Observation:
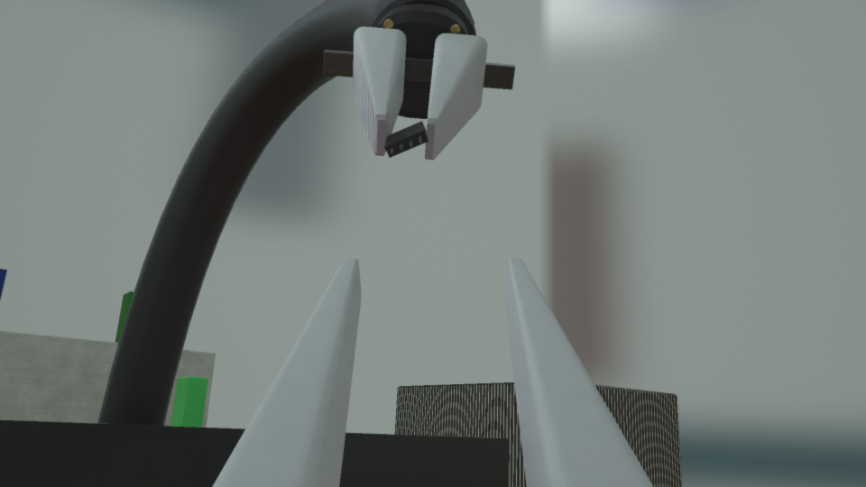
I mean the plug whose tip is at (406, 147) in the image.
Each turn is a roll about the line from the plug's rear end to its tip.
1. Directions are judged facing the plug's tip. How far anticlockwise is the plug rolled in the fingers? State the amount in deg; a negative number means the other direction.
27

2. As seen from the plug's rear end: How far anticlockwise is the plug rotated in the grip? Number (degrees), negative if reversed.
-27

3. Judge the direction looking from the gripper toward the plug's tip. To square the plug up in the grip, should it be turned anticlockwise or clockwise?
anticlockwise

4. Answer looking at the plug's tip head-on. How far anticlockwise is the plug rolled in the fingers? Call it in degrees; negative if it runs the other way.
27
